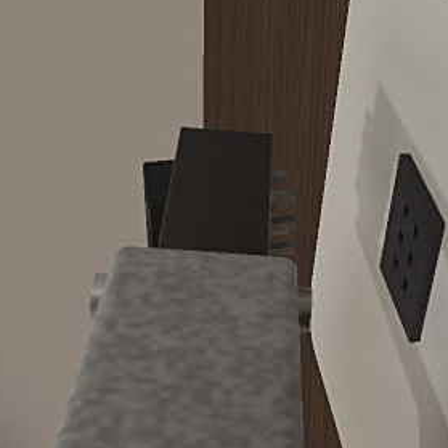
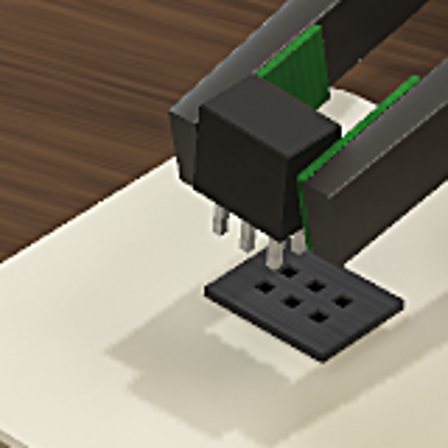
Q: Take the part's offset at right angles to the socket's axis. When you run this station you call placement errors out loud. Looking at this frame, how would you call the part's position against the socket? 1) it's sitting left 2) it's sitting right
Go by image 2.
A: 1
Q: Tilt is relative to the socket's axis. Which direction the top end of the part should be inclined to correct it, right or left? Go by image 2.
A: It should be inclined to the left.
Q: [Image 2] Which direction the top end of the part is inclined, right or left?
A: It is inclined to the right.
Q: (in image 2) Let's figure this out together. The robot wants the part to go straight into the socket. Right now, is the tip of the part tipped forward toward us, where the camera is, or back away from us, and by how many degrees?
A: Back away from us, 2 degrees.
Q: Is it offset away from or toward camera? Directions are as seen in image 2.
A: Toward
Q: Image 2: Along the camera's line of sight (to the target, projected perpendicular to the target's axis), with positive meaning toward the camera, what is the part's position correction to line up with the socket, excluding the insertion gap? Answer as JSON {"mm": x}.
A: {"mm": -9}
